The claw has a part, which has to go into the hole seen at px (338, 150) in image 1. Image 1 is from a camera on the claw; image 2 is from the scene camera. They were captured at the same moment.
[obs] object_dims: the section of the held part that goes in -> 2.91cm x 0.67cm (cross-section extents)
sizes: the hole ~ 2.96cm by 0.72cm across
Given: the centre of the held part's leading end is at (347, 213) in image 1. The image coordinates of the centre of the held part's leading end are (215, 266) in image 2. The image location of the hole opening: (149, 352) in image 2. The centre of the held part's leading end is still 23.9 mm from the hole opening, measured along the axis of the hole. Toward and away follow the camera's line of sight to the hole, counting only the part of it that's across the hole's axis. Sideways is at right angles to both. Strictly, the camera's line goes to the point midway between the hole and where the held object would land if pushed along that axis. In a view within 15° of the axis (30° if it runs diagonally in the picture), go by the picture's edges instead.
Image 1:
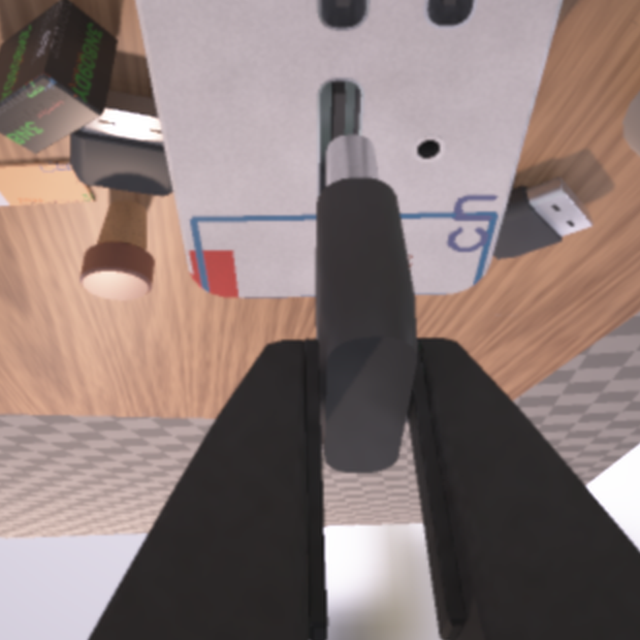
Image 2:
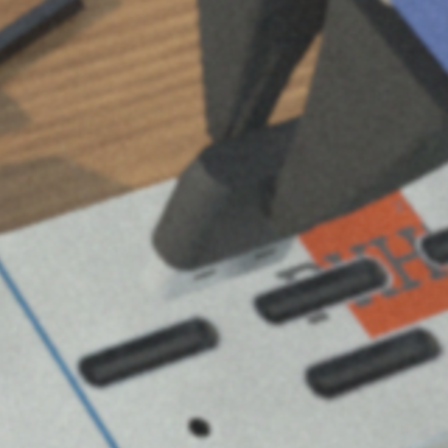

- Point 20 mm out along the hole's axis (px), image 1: (345, 224)
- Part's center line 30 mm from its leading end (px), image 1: (363, 383)
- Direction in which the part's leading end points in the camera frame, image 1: [-0.01, -0.69, 0.73]
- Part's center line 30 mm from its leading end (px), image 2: (269, 162)
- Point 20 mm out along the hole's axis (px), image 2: (180, 289)
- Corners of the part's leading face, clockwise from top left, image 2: (136, 275), (272, 229), (293, 258), (157, 305)
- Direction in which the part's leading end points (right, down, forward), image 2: [-0.14, 0.67, 0.73]
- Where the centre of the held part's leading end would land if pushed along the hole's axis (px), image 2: (176, 342)
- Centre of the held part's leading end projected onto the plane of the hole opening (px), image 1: (339, 123)

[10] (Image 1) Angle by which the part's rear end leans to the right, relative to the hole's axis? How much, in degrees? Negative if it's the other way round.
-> 0.0

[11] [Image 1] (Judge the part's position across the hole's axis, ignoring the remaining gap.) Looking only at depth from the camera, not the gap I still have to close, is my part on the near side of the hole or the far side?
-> It's on the near side.

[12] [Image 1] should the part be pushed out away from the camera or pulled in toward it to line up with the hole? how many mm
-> pushed out away from the camera, 6.0 mm
